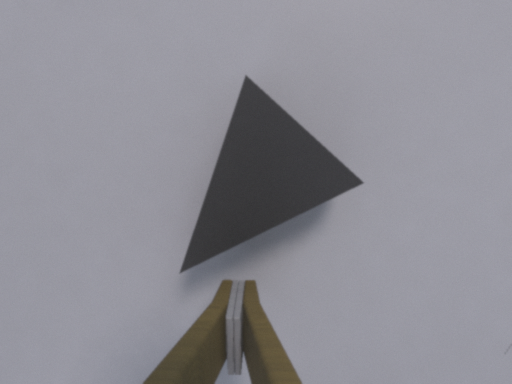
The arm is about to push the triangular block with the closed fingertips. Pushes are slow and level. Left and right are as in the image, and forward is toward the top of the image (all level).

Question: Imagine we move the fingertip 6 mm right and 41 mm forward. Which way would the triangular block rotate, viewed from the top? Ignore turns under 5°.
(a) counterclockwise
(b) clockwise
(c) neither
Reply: b

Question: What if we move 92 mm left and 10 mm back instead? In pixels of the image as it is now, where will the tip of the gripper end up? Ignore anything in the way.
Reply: (26, 323)
